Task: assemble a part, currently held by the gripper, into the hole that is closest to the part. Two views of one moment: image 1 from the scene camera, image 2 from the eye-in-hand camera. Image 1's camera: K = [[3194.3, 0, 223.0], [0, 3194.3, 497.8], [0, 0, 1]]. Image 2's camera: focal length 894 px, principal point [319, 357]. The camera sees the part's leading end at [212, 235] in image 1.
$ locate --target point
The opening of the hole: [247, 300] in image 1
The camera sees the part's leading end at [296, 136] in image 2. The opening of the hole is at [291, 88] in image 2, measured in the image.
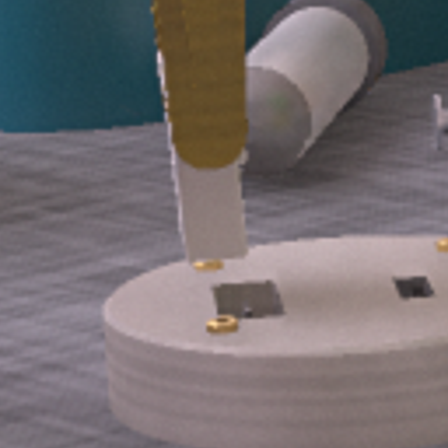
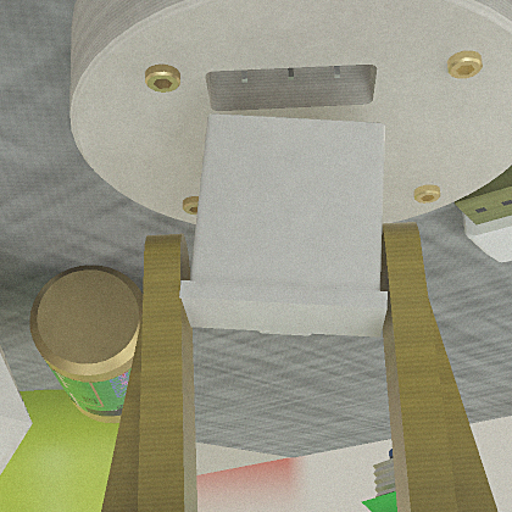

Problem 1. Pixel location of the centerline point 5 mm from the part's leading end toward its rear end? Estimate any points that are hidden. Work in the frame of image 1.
[208, 201]
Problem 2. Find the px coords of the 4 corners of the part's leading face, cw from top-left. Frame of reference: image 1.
[178, 215], [238, 208], [248, 257], [186, 264]
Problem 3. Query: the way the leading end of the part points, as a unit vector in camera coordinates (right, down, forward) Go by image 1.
[0.11, 0.91, 0.40]
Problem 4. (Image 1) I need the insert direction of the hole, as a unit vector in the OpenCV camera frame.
[0.07, 0.95, 0.29]
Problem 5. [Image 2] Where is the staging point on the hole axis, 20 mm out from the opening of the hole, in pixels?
[300, 231]
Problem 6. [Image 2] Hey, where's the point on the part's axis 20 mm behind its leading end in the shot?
[286, 287]
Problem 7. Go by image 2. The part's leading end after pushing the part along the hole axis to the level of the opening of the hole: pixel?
[292, 69]
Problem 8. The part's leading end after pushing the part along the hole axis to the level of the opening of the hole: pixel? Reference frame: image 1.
[217, 302]
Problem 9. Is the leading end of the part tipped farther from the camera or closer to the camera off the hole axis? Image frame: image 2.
farther
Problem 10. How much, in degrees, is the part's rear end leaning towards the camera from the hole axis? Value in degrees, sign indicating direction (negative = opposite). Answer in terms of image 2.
+2.9
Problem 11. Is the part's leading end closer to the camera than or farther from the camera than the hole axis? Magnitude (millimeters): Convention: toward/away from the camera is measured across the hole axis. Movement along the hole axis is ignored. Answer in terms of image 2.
closer, 4.2 mm
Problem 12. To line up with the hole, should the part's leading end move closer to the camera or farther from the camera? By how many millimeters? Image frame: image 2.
farther, 4.2 mm
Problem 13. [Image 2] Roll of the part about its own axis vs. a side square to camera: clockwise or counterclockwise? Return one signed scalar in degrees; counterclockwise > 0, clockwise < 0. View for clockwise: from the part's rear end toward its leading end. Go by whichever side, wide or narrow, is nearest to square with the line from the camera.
+2.7
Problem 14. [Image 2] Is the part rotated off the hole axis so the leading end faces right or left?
right
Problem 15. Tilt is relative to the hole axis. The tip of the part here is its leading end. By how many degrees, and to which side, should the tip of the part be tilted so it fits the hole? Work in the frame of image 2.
6.6° to the left
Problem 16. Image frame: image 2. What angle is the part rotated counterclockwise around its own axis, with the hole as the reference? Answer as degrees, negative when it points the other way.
0.0
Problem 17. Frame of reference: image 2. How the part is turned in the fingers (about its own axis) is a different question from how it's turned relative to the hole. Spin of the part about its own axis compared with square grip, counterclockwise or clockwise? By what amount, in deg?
clockwise, 0.2°
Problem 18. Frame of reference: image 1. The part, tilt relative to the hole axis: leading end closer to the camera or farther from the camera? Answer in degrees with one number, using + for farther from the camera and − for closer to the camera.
+6.8
